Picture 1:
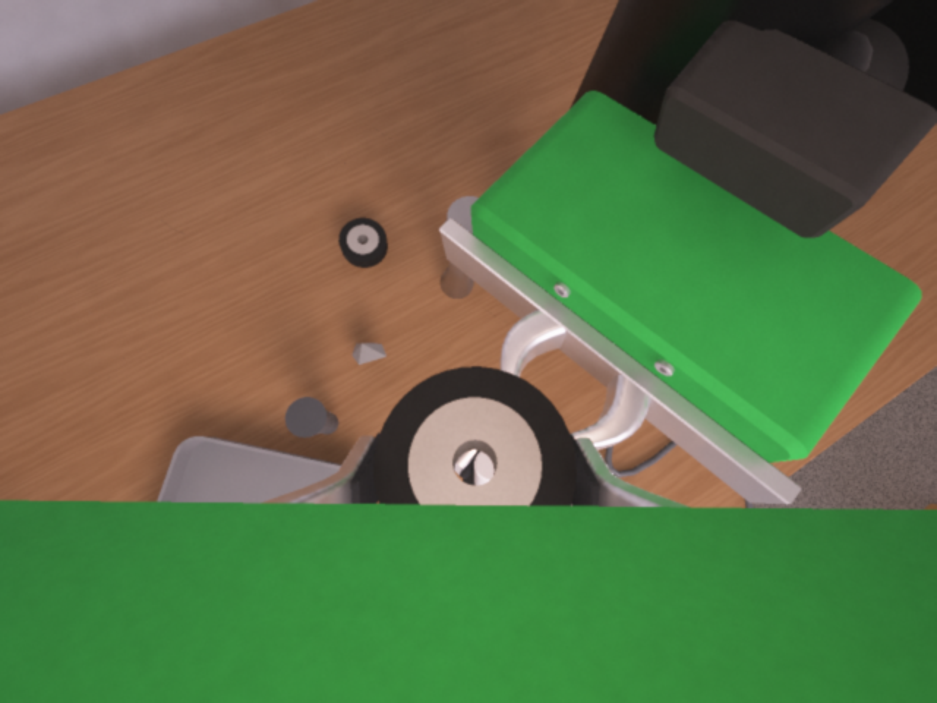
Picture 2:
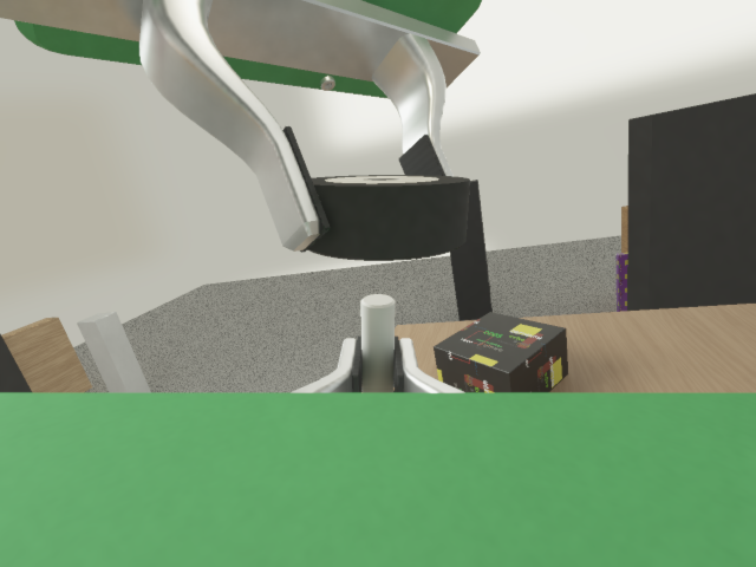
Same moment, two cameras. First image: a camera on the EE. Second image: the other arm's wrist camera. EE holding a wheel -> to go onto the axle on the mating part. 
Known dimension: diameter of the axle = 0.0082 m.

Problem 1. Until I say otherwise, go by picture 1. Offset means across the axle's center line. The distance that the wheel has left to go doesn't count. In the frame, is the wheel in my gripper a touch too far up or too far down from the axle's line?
down
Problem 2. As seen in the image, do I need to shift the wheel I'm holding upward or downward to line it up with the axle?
upward
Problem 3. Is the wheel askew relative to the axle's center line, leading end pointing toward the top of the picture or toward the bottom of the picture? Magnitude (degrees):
0.6° up
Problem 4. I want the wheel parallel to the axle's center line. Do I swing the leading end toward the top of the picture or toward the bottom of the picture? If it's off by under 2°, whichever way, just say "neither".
neither
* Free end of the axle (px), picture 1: [490, 464]
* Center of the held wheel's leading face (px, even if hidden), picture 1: [474, 470]
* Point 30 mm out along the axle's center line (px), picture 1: [496, 443]
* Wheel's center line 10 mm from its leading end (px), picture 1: [474, 464]
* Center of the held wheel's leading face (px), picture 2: [382, 239]
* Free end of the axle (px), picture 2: [377, 299]
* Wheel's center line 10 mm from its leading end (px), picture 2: [381, 197]
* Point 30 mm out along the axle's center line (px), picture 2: [377, 168]
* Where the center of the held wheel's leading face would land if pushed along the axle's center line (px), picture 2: [382, 292]
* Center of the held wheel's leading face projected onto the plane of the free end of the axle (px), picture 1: [474, 476]
